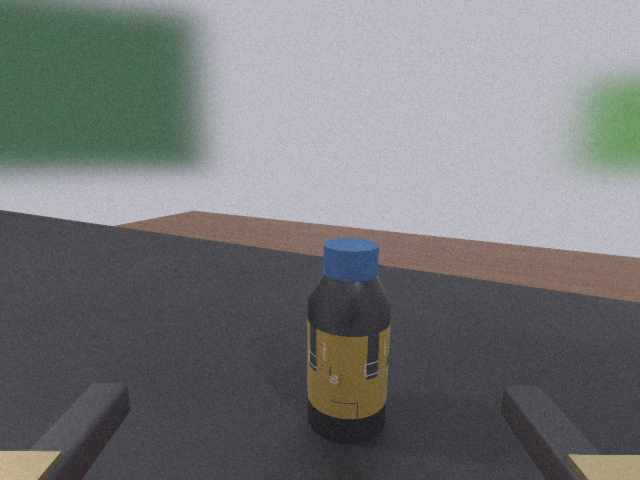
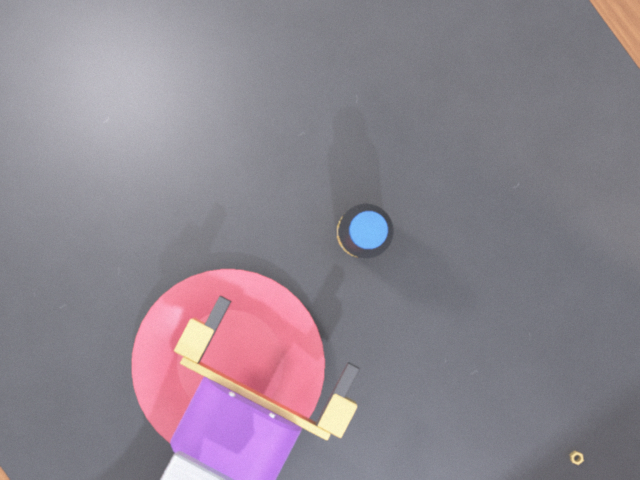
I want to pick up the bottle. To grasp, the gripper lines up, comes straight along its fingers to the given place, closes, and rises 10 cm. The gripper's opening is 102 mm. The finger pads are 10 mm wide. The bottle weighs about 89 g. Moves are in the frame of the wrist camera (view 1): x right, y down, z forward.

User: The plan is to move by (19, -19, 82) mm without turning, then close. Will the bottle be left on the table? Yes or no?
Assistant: Yes

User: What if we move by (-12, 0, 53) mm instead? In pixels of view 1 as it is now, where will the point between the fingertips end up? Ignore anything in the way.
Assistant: (287, 346)

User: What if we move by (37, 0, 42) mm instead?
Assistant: (414, 355)

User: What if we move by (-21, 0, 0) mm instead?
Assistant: (239, 399)

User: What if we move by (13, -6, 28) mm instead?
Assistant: (353, 347)

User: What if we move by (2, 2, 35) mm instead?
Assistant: (323, 365)

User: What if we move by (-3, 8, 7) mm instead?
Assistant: (305, 418)

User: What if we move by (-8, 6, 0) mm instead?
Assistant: (286, 422)

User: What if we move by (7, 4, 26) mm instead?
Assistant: (337, 380)
